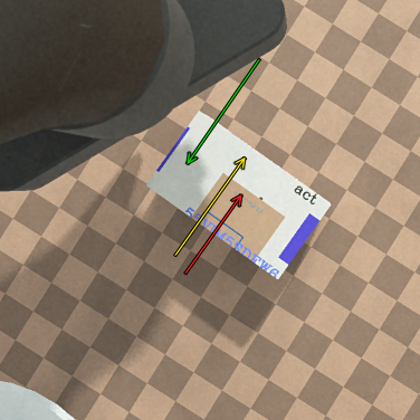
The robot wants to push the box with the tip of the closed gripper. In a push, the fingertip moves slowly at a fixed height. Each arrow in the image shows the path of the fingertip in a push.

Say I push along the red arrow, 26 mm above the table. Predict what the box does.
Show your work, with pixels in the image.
The push goes from (185, 273) to (240, 195).
In the image, it goes mostly up.
The center of mass is at (242, 194).
The push's line passes through the center of mass.
Pushing up, through the center of mass, slides it with almost no turn.
Answer: It slides along with almost no turn.
